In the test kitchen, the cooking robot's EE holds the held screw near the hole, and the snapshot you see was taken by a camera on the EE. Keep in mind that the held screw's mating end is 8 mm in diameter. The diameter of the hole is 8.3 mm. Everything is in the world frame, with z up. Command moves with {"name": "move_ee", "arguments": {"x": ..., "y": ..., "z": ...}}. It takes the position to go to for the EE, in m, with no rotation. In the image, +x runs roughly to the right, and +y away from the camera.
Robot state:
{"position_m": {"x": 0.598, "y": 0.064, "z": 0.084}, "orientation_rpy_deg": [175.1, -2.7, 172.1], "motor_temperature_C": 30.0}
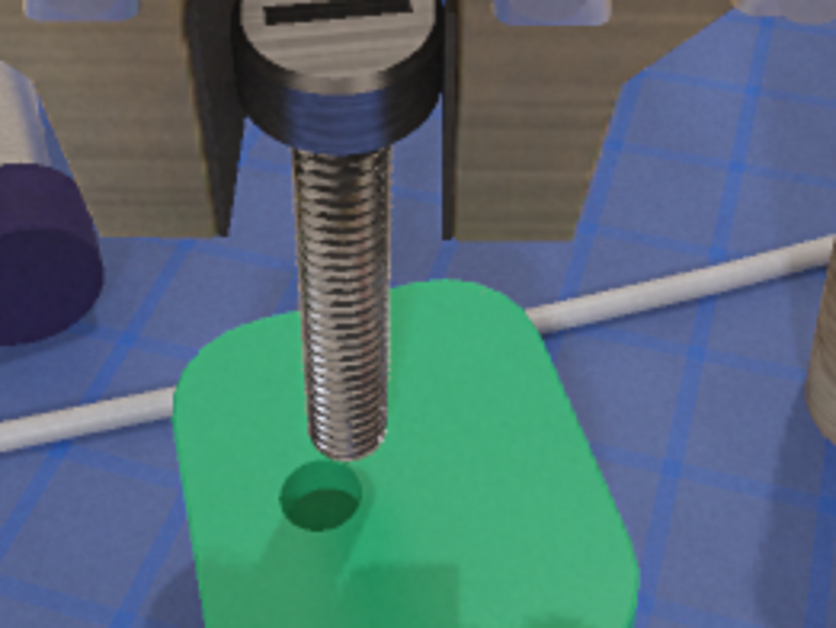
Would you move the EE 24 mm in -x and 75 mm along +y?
{"name": "move_ee", "arguments": {"x": 0.574, "y": 0.139, "z": 0.084}}
